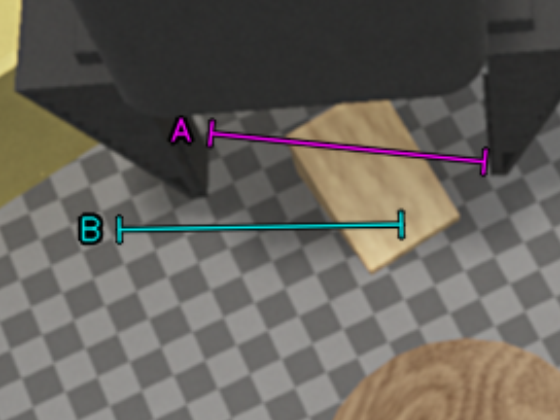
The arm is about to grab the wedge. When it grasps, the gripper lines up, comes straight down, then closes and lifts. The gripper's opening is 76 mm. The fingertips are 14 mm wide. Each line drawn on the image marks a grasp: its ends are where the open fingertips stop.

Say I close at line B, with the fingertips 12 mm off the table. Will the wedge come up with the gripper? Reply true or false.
false
